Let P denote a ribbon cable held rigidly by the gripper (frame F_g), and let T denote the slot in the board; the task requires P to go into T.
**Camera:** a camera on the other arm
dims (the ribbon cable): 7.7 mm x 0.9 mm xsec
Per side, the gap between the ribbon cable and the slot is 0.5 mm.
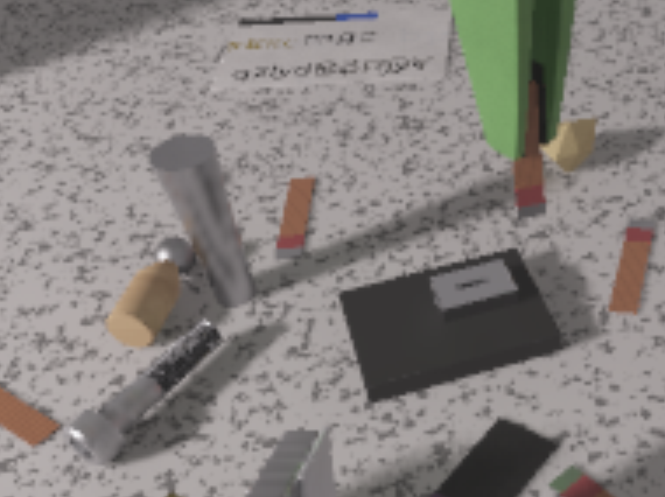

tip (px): (532, 216)
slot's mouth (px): (472, 282)
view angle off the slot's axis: 50°
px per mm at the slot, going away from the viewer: 2.5
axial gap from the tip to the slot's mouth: 6 mm
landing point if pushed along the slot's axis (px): (533, 232)
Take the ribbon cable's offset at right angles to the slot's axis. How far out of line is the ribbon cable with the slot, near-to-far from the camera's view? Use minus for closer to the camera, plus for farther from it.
+18 mm
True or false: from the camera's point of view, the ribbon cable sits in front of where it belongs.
False
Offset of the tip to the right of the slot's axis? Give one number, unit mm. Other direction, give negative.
18
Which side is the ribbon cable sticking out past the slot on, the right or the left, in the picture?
right
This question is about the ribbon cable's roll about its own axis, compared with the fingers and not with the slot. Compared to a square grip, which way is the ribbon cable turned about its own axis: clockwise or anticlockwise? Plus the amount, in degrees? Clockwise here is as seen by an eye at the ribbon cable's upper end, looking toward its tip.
Hard to tell from this view: probably between 39° clockwise and 4° anticlockwise. I'd look again from closer, or from another side.
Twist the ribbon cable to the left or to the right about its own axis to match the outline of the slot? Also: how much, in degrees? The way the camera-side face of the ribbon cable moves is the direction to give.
Unclear from this view: probably between 8° left and 34° right. I'd look again from closer, or from another side.
